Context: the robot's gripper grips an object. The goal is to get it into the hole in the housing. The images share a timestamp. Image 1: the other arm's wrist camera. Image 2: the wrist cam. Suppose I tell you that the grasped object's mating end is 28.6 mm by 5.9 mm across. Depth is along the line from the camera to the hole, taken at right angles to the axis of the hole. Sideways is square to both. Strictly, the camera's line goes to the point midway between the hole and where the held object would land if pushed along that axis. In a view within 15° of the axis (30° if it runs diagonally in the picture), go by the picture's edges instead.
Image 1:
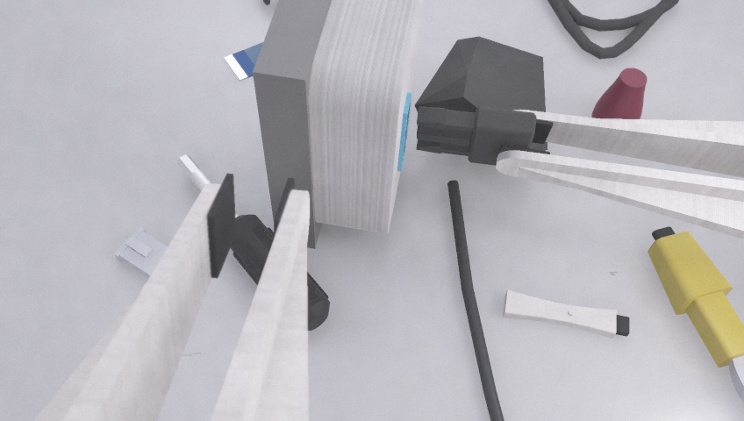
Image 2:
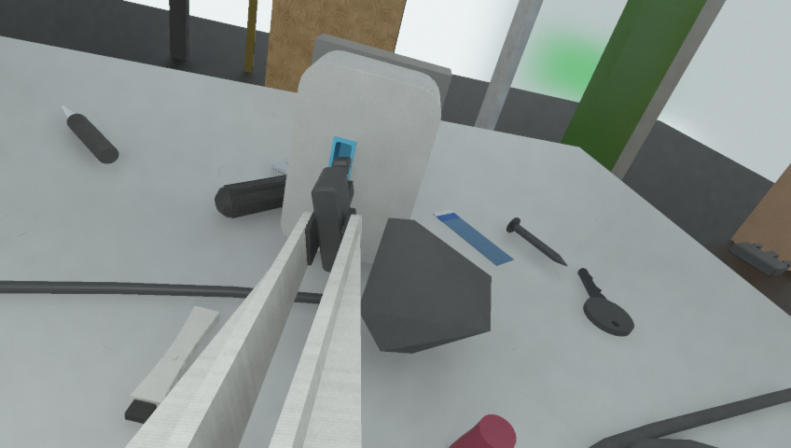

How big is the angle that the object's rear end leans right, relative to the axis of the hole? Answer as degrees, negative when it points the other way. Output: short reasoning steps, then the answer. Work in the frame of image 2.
Leading end at (346, 186)
30 mm back along its center line: (334, 220)
If it were straight, that would be at (332, 223)
The difference has a component of 0.6 px right
At about 2.86 px/mm, that's 0.6 / 2.86 = 0.2 mm
Its rear end leans asin(0.2 / 30) = 0° that way
Answer: 0

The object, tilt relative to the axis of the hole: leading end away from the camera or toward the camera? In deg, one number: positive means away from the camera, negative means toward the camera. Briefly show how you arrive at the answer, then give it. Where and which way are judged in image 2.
If it were straight, the object would be seen about 28° from end-on
It's seen about 25° from end-on
Its rear end leans 28 - 25 = 3° toward the camera, so its leading end points away from the camera
Answer: +3

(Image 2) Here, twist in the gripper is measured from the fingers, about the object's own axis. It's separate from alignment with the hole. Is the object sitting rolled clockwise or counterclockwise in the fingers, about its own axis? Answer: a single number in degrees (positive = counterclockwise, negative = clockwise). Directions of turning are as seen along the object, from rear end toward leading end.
+5

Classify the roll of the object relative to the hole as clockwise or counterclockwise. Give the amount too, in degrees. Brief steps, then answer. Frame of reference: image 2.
Across its leading end, its midline runs from (339, 186) to (353, 186)
Matched to the hole, that would run from (339, 184) to (353, 188)
So it's rolled about 17° counterclockwise
Answer: counterclockwise, 17 degrees

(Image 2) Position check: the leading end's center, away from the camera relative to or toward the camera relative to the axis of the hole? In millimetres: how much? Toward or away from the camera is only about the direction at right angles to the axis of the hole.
away, 1.2 mm

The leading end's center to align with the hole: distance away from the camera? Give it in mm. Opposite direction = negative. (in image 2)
-1.2

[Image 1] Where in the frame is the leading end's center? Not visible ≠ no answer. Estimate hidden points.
(417, 128)

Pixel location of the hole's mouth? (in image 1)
(406, 133)

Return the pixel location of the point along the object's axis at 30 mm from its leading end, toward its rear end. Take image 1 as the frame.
(503, 139)

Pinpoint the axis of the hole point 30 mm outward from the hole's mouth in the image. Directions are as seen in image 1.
(492, 147)

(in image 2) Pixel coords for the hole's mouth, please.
(337, 175)

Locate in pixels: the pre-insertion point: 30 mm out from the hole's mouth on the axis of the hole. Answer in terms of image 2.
(322, 210)

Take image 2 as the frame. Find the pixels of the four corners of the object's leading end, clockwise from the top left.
(336, 156), (350, 156), (356, 214), (342, 214)

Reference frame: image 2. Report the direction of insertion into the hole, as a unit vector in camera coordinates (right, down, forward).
[0.08, -0.51, 0.86]

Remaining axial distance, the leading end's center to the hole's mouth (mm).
3.5 mm

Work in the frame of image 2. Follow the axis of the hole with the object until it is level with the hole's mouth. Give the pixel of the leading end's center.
(347, 182)

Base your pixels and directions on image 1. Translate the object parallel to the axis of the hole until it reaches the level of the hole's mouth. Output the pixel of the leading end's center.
(407, 127)

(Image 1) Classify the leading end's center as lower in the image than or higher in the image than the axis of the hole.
higher

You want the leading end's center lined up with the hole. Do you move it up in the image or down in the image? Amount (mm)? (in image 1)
down, 2.3 mm
